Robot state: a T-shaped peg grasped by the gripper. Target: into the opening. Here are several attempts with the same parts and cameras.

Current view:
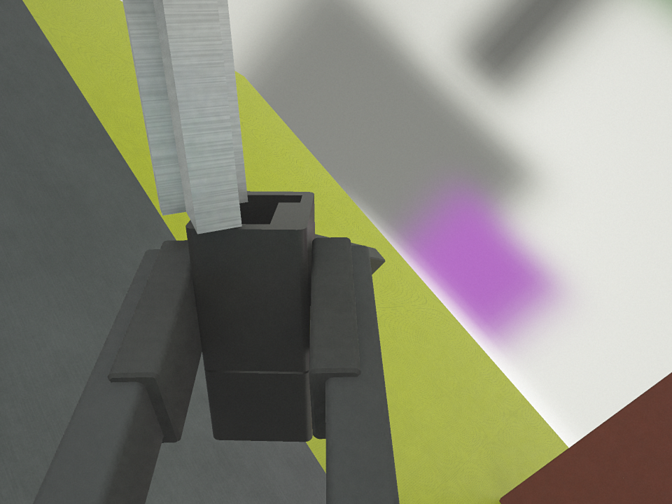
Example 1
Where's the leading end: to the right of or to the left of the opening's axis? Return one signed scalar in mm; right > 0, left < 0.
-8
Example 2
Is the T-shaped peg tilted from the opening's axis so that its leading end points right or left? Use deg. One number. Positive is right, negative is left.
1
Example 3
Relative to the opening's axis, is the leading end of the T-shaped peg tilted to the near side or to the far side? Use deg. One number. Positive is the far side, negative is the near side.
0
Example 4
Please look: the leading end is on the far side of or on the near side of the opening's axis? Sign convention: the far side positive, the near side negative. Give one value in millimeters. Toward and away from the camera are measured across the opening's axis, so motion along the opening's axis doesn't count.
-3
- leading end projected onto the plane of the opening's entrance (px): (210, 216)
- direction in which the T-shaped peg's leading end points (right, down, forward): [0.02, 0.90, 0.43]

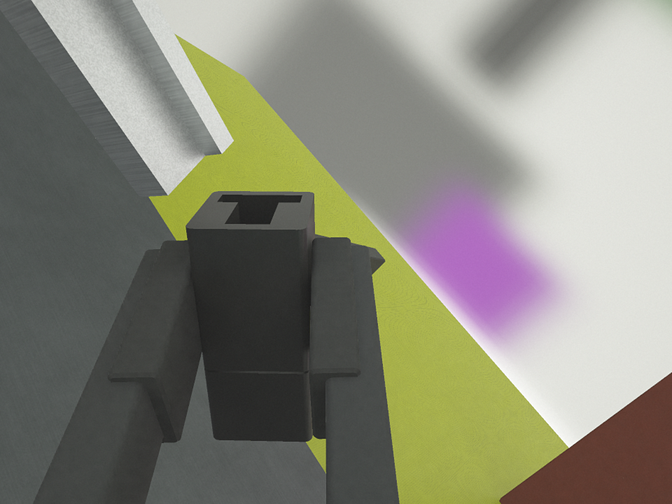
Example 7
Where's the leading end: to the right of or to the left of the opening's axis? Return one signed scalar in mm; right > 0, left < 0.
-13
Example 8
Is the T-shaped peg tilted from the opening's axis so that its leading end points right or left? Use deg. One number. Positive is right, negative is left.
24
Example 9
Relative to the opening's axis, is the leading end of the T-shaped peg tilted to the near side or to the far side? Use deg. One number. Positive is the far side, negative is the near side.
10
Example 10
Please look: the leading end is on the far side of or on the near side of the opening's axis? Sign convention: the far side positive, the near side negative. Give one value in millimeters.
4
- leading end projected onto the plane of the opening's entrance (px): (184, 207)
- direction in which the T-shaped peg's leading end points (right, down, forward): [0.35, 0.72, 0.60]

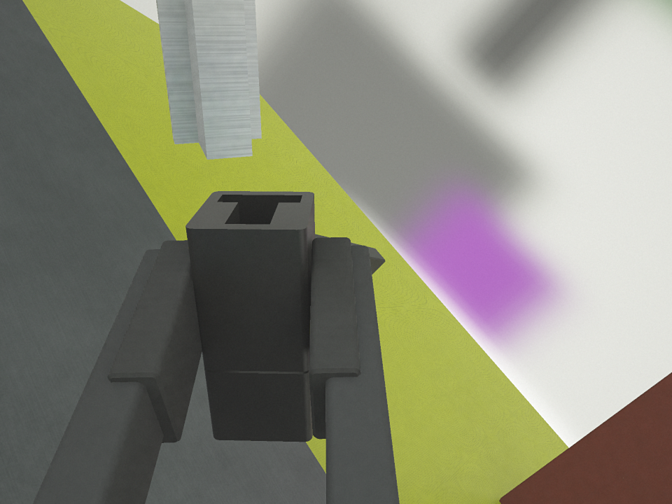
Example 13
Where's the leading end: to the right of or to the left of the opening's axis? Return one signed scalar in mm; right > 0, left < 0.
-5
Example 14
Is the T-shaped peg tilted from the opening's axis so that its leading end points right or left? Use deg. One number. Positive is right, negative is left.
-1
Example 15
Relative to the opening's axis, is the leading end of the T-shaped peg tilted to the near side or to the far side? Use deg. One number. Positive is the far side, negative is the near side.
2
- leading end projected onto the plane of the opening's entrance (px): (228, 208)
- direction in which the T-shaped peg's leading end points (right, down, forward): [-0.02, 0.90, 0.44]

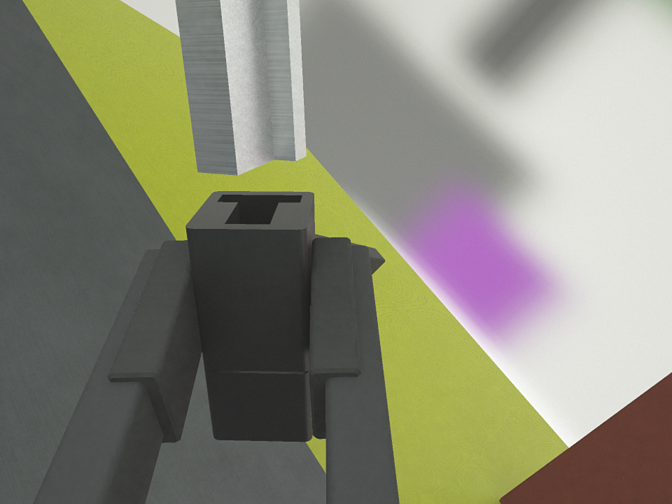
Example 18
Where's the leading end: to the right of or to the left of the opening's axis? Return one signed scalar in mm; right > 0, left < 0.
-1
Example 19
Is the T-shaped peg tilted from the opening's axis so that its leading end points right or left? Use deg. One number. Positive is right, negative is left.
1
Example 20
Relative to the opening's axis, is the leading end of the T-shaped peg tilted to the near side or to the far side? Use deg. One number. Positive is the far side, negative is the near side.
-2
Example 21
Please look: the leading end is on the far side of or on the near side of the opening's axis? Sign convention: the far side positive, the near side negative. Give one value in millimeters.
-6
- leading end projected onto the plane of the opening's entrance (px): (248, 219)
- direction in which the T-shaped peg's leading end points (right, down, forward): [0.02, 0.92, 0.38]

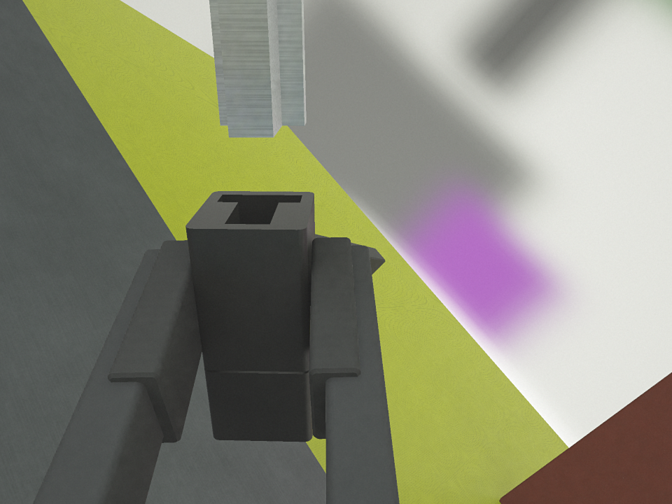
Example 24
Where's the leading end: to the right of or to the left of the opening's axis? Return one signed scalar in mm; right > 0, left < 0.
2
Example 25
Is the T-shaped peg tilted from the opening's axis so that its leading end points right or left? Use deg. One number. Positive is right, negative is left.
0
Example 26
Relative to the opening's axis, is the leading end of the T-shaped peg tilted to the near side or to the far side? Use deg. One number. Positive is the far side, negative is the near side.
-1
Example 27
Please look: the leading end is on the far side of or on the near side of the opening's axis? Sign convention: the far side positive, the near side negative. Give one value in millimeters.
2
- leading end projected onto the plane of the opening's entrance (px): (263, 205)
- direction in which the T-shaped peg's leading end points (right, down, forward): [0.00, 0.92, 0.40]

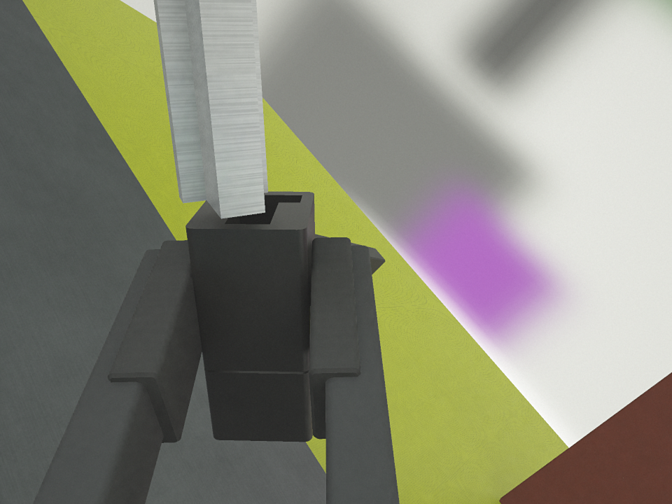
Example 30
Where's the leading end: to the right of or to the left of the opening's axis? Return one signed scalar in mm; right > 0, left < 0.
-4
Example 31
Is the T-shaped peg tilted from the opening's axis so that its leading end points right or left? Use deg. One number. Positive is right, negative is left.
0
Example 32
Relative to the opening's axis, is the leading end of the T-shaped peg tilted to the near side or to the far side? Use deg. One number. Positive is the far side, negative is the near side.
-2
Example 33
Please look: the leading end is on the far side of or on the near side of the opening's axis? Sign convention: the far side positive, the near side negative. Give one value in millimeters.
-4
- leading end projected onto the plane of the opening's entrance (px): (233, 216)
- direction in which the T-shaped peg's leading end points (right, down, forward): [0.01, 0.92, 0.38]

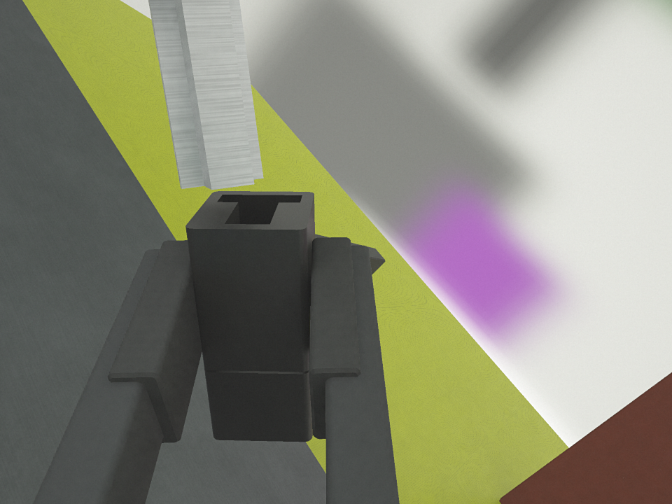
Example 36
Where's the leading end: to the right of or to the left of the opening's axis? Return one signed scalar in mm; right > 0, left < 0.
-5
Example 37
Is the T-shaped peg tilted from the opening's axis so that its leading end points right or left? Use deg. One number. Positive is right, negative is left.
4
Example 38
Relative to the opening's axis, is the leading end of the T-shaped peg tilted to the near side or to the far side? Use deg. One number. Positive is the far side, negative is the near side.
-12
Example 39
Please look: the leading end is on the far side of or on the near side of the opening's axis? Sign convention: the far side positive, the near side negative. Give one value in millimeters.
3
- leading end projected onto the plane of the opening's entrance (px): (228, 205)
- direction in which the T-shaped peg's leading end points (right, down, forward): [0.10, 0.97, 0.22]

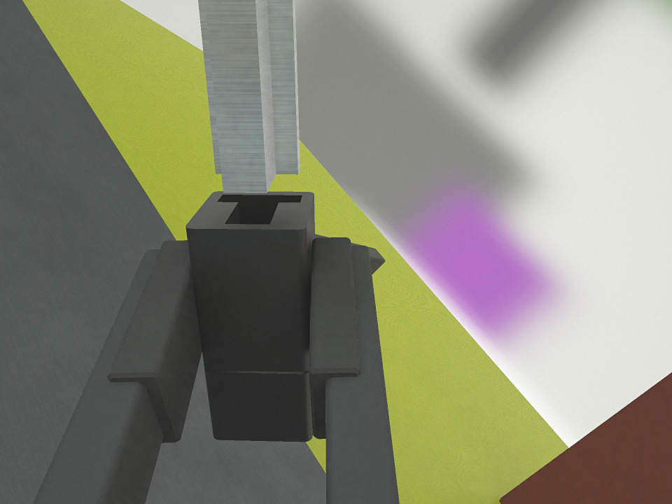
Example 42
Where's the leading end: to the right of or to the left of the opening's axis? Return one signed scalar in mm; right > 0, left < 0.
0
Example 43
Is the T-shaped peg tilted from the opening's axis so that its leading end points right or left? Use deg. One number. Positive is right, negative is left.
0
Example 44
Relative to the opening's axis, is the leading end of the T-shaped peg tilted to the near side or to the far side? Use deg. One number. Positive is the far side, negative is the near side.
0
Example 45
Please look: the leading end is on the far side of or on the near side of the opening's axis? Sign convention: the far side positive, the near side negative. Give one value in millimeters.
0
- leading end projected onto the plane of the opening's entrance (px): (255, 208)
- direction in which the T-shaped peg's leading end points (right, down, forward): [0.00, 0.91, 0.41]
